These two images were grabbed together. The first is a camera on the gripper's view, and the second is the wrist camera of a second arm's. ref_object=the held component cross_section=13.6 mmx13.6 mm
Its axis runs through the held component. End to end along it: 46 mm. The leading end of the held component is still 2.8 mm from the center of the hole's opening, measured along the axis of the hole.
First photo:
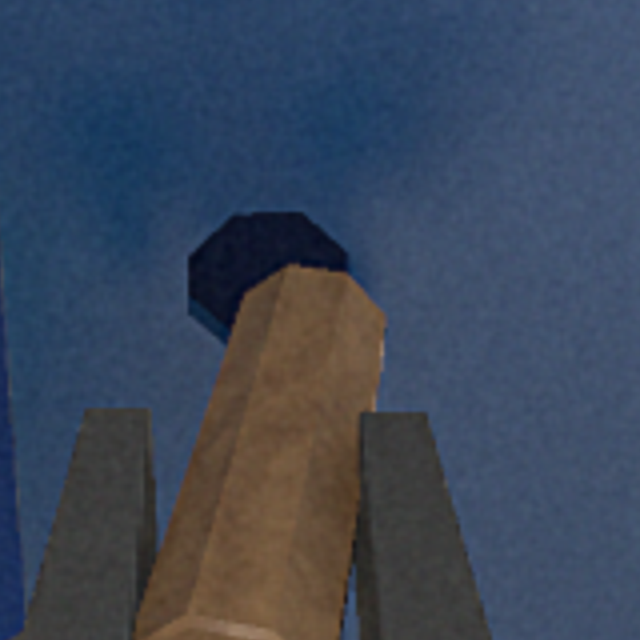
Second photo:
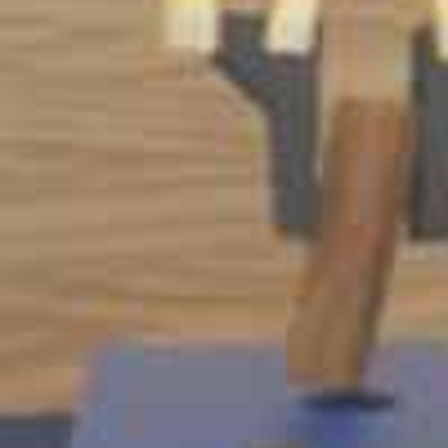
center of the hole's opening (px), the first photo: (268, 284)
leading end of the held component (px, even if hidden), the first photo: (313, 328)
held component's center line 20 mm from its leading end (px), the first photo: (282, 461)
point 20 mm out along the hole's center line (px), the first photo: (280, 410)
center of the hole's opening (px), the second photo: (350, 401)
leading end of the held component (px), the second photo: (322, 381)
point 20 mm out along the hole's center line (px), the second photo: (350, 277)
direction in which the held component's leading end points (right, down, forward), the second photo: [-0.21, 0.97, 0.16]
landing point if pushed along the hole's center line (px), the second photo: (322, 398)
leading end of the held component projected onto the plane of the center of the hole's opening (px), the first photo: (311, 312)

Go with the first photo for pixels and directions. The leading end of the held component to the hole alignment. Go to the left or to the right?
left

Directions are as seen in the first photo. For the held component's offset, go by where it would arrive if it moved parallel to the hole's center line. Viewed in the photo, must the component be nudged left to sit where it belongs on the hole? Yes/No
Yes

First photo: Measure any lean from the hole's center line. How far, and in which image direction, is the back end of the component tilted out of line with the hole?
11.9° to the left

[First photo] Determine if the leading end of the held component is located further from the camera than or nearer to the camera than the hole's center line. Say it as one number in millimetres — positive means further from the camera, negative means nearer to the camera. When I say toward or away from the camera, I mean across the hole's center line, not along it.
3.6

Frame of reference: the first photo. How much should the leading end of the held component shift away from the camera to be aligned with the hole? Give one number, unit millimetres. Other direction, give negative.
-3.6
